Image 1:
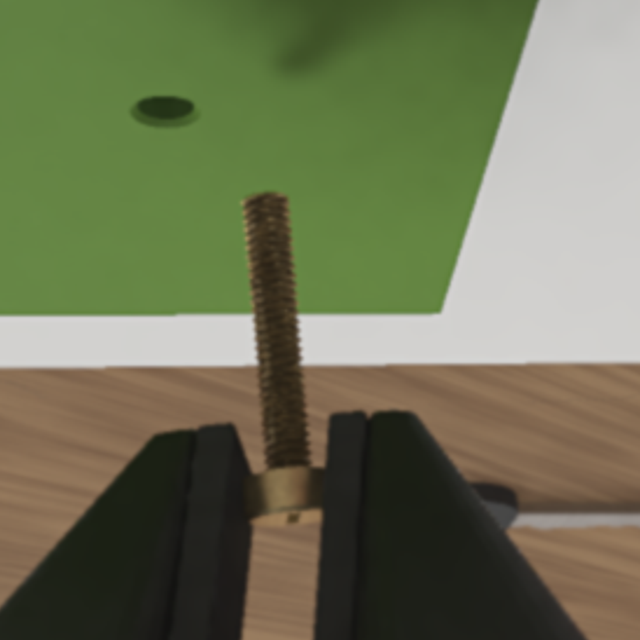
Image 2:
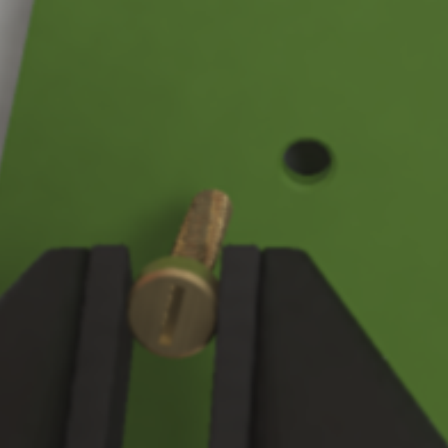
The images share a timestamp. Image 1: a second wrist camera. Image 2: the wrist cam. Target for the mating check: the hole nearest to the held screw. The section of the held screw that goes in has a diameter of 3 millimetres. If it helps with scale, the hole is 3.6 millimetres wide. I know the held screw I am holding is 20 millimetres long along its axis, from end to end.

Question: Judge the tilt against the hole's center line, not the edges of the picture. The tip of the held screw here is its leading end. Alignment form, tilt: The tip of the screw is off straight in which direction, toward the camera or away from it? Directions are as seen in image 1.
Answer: The tip is off straight by 6° toward the camera.
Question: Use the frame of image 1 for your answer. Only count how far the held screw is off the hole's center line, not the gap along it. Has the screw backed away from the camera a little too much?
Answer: No
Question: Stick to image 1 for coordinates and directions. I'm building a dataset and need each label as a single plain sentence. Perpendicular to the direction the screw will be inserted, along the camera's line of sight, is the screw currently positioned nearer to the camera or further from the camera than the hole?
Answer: It is positioned nearer to the camera.
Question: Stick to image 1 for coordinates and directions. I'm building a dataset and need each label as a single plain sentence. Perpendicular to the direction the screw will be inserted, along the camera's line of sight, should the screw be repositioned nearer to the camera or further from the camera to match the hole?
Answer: It should be repositioned further from the camera.
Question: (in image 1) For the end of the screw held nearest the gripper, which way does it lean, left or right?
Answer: right
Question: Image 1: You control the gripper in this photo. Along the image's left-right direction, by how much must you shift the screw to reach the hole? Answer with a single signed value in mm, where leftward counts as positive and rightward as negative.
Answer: +6.2 mm
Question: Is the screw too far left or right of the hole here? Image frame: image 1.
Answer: right
